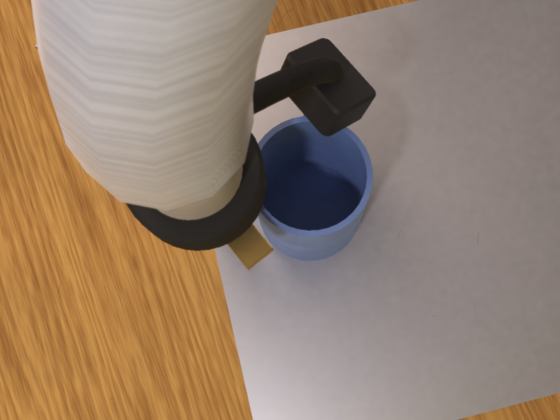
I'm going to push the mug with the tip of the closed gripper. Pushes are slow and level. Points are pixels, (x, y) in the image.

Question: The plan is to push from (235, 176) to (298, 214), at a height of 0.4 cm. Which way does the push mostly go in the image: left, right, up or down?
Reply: right

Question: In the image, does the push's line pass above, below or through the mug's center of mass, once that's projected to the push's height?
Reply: Below it

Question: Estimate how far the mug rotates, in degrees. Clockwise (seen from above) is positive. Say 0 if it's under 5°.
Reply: -28
